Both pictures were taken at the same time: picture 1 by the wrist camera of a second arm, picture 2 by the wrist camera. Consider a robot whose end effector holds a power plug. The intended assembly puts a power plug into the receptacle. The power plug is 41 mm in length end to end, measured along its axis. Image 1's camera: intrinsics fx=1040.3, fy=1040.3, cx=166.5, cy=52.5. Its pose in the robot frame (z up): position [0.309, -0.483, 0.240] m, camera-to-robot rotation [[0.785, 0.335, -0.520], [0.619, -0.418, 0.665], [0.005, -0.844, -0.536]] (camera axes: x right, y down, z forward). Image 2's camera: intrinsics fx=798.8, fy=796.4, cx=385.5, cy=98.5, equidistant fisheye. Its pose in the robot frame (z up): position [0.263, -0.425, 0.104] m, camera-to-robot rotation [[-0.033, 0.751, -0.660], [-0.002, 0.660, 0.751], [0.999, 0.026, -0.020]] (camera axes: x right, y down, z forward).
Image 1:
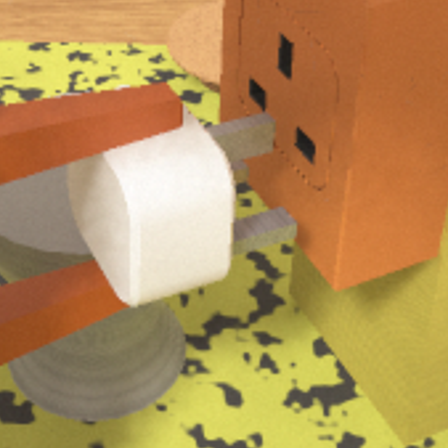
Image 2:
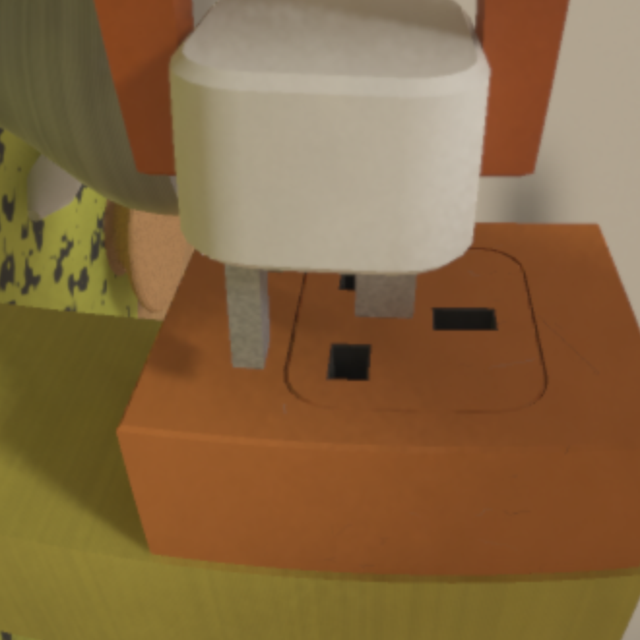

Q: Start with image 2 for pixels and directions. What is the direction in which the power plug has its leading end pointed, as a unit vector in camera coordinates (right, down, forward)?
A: [-0.04, 0.93, 0.37]

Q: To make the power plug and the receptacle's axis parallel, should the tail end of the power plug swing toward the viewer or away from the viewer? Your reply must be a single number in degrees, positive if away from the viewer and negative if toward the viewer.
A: 0

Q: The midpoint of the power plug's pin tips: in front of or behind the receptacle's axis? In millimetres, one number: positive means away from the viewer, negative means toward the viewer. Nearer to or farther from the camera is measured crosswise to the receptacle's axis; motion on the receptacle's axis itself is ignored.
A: -8.6

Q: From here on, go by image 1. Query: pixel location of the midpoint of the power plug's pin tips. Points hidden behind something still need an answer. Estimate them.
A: [269, 158]

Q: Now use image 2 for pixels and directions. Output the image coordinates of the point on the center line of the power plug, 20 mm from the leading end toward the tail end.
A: [331, 183]

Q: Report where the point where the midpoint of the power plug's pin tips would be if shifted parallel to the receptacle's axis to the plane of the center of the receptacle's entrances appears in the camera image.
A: [331, 352]

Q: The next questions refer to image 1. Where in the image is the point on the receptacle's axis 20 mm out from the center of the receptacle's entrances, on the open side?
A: [203, 105]

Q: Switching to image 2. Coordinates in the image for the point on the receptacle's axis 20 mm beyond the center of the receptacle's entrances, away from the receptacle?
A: [420, 205]

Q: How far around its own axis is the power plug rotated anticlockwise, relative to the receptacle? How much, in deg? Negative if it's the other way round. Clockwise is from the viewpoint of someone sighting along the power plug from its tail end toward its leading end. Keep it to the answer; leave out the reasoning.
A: 2

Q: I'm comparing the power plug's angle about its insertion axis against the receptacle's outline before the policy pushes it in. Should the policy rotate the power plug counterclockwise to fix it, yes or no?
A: No.

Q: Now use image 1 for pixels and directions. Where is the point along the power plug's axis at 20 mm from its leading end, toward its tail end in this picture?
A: [188, 180]

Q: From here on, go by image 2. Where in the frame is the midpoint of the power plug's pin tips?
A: [330, 309]

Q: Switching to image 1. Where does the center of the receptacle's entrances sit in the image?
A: [283, 84]

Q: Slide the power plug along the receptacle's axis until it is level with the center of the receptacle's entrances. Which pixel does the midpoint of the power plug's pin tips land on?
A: [299, 150]

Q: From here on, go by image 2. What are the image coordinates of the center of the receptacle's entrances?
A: [415, 318]
